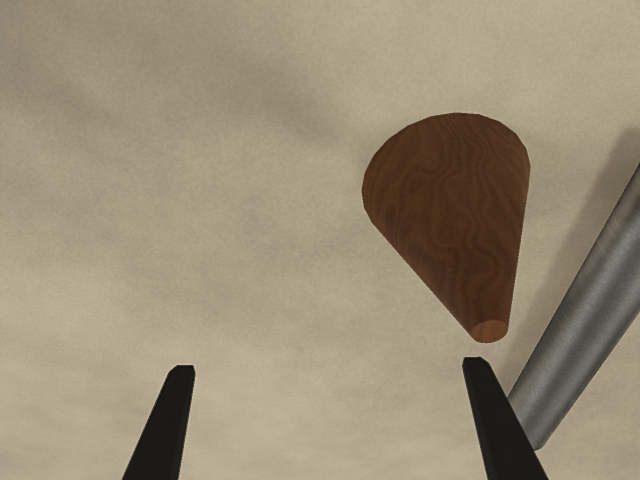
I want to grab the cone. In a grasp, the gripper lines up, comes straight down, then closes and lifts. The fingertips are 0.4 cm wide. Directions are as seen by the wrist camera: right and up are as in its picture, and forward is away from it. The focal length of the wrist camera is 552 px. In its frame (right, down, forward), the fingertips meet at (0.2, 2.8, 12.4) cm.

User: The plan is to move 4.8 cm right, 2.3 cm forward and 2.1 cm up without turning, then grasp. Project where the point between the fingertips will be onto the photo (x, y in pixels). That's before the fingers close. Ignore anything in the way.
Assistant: (507, 265)

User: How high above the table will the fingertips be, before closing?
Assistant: 3.7 cm

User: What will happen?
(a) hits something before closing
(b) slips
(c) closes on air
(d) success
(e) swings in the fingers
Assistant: d

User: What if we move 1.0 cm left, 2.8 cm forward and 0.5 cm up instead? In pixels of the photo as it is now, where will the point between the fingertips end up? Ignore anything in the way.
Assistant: (290, 324)

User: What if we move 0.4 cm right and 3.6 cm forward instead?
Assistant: (340, 337)
